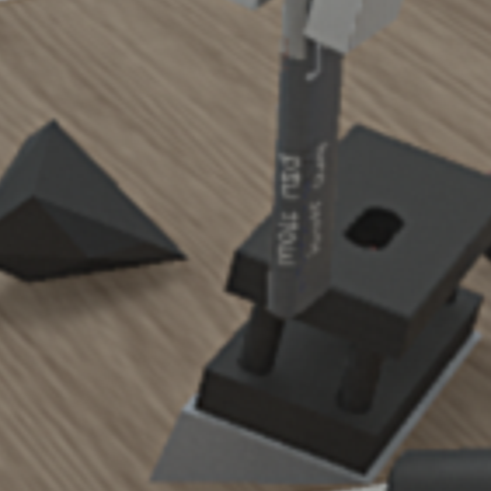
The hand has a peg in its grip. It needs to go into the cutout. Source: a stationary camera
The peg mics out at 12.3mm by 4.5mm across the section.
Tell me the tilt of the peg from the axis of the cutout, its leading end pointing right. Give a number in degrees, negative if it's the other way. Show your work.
Leading end at (298, 302)
30 mm back along its center line: (310, 91)
If it were straight, that would be at (353, 102)
The difference has a component of 44.0 px left
At about 7.99 px/mm, that's 44.0 / 7.99 = 5.5 mm
Its tail end leans asin(5.5 / 30) = 11° that way, so its leading end points right
So: +11
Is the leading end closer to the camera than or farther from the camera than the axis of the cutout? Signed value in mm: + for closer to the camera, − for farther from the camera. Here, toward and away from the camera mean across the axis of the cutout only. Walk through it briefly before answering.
Leading end at (298, 302), cutout at (375, 227)
Gap along the axis ≈ 2.4 mm
Pushed straight in, it lands at (294, 317)
Its miss has a component of 108.4 px closer to the camera
Scale that way ≈ 3.45 px/mm
Offset = 108.4 / 3.45 = 31.4 mm
So: +31.4
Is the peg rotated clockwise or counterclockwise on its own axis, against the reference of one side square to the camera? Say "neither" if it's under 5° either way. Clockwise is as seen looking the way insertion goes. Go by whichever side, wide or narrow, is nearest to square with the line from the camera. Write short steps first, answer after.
Across its leading end, its midline runs from (288, 299) to (308, 304)
Square to the camera, that would run from (287, 301) to (309, 302)
So it's rolled about 26° clockwise
So: clockwise
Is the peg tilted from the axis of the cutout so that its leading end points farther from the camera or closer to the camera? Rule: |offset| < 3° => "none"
none
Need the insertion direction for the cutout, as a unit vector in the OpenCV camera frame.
[-0.31, 0.82, 0.48]
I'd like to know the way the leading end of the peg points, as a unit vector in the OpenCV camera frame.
[-0.13, 0.86, 0.49]
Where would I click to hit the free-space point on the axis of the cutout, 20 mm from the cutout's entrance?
(410, 101)
